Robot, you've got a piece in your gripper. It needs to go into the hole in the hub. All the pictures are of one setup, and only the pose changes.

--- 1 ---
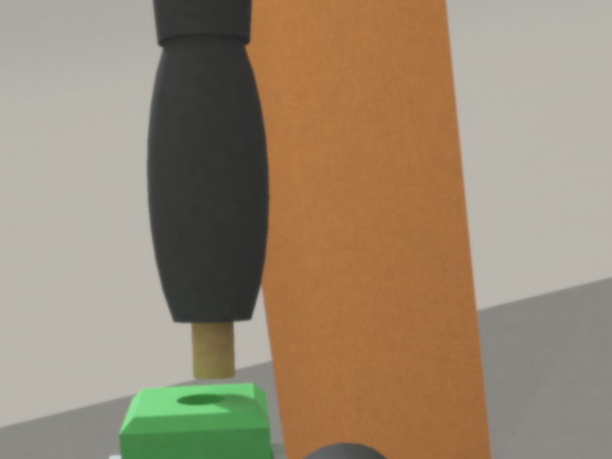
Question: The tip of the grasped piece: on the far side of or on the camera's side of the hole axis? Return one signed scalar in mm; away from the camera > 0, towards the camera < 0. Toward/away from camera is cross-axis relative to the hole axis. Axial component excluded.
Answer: 2.1

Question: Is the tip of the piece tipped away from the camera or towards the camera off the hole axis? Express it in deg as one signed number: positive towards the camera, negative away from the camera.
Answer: 6
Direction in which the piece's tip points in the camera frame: [0.03, 1.00, 0.10]

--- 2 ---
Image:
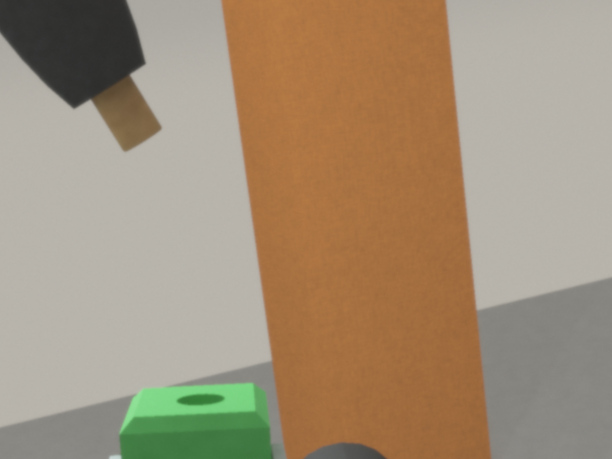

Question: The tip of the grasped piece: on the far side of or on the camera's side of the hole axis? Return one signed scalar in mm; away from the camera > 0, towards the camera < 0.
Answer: -1.1

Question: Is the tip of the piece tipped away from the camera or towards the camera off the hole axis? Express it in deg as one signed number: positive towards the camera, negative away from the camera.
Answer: -5
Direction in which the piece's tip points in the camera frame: [0.51, 0.81, 0.29]

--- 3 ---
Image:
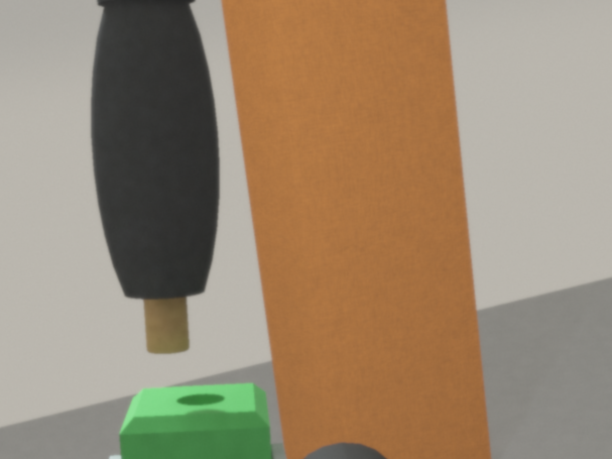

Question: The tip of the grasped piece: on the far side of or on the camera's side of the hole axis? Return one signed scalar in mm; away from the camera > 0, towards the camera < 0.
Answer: 1.1

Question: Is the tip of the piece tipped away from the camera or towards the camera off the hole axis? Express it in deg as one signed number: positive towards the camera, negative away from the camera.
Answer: 0
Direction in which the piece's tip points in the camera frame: [0.05, 0.98, 0.21]

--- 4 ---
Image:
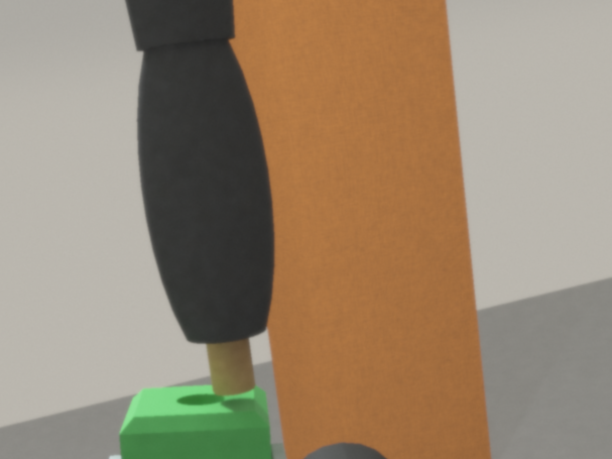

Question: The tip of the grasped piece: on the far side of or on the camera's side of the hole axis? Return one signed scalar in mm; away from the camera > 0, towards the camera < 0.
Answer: -0.9

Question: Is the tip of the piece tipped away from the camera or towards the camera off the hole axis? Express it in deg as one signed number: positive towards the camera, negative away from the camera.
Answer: -2
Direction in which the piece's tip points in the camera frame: [0.13, 0.96, 0.24]

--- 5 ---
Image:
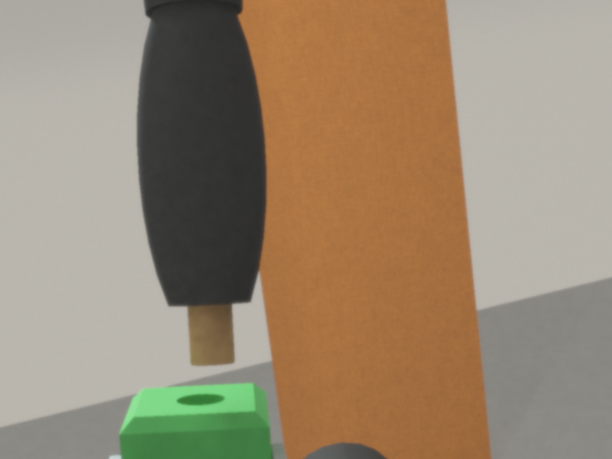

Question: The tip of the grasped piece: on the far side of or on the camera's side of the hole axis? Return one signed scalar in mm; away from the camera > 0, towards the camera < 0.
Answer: -3.8

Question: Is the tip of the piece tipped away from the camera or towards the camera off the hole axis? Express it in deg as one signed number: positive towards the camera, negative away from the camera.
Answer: 8
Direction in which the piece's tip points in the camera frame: [0.05, 1.00, 0.08]

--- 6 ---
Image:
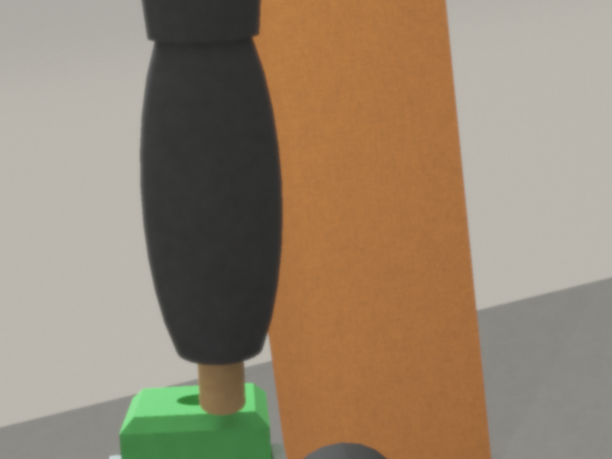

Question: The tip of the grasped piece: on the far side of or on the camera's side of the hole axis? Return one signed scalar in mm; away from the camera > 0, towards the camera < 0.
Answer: -8.2

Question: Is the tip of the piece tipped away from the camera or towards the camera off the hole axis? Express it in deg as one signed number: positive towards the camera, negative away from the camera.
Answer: -11
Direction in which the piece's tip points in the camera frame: [0.04, 0.92, 0.39]

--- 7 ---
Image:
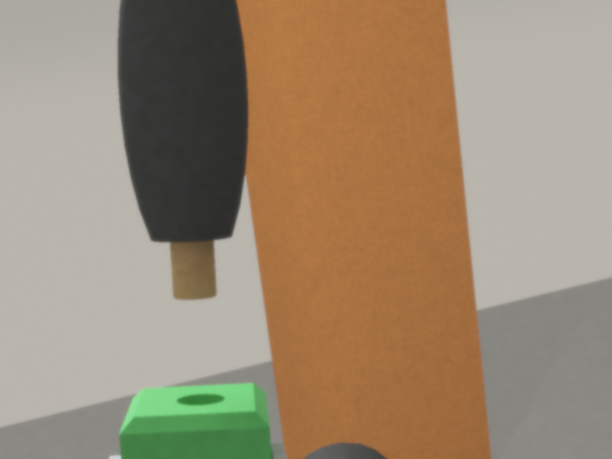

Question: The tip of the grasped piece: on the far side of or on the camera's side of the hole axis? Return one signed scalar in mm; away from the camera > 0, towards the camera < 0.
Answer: 0.0

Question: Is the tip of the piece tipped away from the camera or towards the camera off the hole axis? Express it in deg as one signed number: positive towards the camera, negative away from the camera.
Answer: 0
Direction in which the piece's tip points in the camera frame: [0.05, 0.98, 0.21]

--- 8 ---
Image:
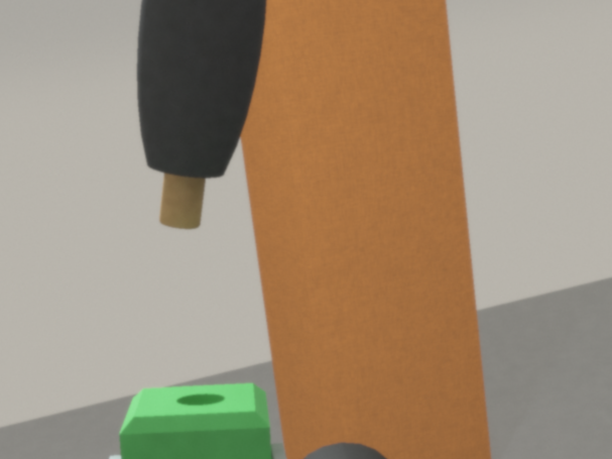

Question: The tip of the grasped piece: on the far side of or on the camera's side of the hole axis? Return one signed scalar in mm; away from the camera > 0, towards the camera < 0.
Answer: 8.6

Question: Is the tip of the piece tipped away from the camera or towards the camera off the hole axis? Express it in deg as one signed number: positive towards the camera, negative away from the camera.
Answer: -9
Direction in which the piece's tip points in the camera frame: [-0.13, 0.93, 0.35]
